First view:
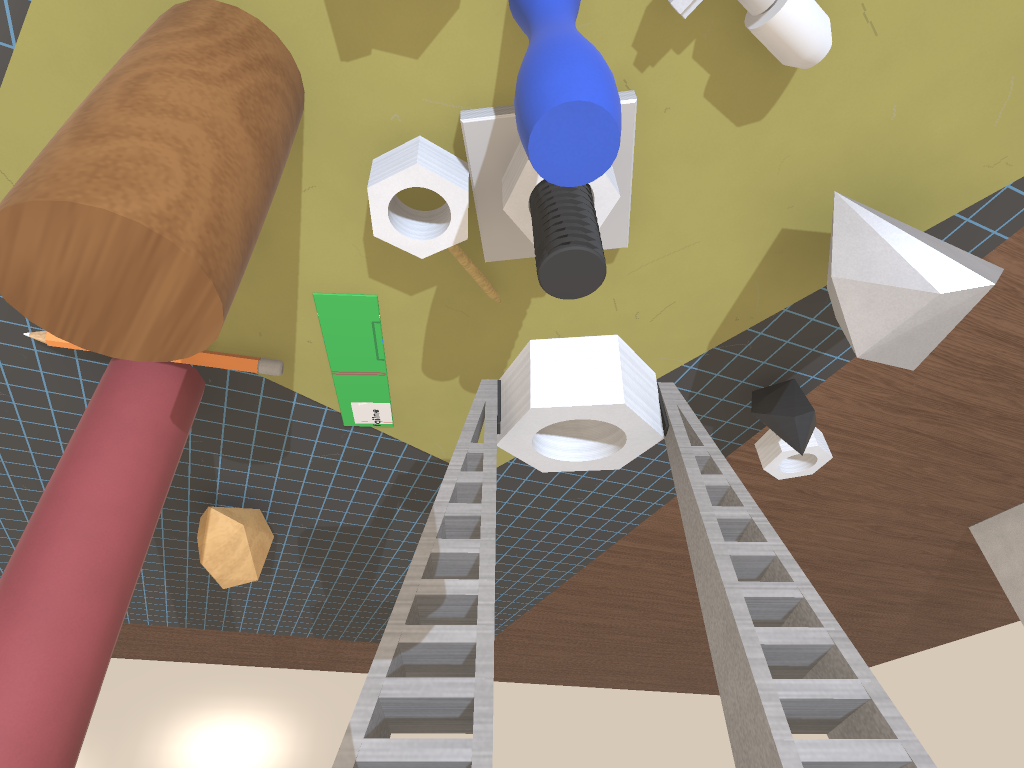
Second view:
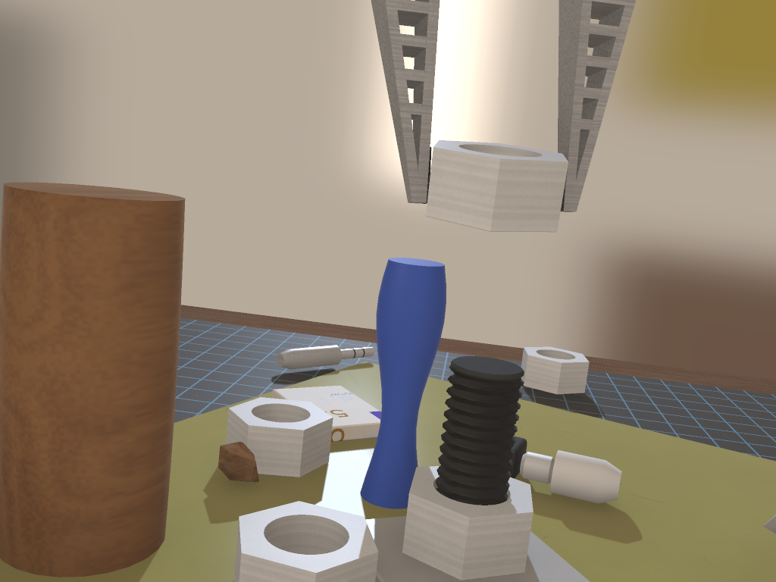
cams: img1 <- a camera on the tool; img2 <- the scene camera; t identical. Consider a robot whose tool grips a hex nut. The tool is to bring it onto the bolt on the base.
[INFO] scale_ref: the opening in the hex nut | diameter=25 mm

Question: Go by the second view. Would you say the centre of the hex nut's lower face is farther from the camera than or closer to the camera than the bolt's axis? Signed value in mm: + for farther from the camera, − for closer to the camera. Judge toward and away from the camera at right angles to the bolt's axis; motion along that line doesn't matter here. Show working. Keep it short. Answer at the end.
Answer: The second view: leading end at (491, 217), bolt at (487, 365)
The first view: leading end at (575, 376), bolt at (572, 275)
Let g be the gap along the axis, d the offset away from the second view's camera, and s the offset to the right in the second view
s ≈ -4.7 mm
In the second view it looks 44.8 mm out along the axis: 0.97 g + 0.23 d = 44.8
In the first view it looks 28.0 mm out along the axis: 0.66 g - 0.61 d + 0.44 s = 28.0
Solving: g = 46.1 mm, d = 0.5 mm
Answer: 0.5
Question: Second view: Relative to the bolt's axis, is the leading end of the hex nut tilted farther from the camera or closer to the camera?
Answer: Farther
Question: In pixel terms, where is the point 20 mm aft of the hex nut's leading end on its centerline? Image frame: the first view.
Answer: (578, 440)
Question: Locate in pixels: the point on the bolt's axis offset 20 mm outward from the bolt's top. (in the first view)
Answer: (578, 317)
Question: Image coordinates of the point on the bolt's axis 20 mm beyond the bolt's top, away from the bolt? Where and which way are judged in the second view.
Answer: (495, 302)
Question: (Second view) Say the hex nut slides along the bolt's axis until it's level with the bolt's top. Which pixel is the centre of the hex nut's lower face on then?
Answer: (472, 362)
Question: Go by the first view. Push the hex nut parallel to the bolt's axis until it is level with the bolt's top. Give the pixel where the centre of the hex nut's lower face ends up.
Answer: (560, 270)
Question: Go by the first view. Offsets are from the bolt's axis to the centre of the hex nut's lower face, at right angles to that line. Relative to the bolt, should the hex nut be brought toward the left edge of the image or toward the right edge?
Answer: It should be brought toward the right edge.
